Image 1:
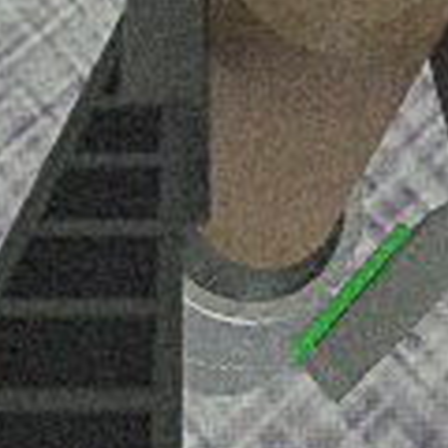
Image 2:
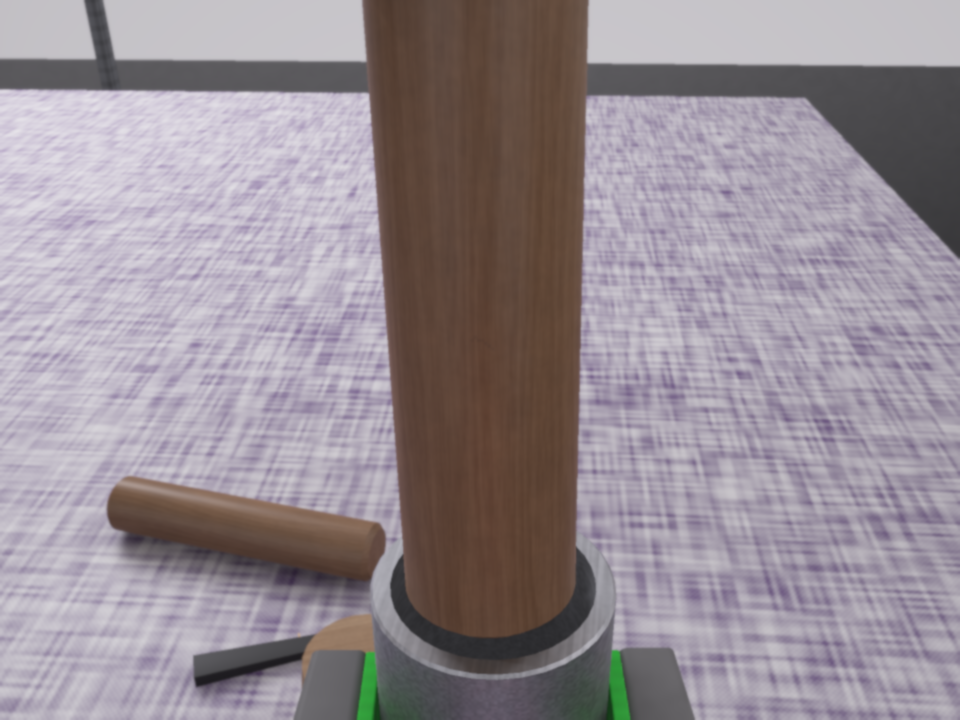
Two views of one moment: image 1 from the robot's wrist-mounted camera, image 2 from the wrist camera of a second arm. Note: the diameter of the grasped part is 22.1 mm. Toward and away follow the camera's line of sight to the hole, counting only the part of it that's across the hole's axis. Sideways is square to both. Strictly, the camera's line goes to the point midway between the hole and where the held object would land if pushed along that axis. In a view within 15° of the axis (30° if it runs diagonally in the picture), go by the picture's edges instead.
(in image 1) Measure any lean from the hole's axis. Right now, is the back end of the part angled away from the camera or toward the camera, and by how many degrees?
Toward the camera, 4 degrees
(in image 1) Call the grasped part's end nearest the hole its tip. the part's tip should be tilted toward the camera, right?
yes
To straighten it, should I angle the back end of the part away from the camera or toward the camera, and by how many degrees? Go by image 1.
Away from the camera, 4 degrees
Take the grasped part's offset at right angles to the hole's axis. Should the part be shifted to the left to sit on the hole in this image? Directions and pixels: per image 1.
Yes
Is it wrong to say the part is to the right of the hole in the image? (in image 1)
No
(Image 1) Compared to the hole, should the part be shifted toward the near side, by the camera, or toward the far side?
Toward the near side, 2 mm.
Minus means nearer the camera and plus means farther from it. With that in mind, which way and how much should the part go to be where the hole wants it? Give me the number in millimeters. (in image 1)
-2 mm
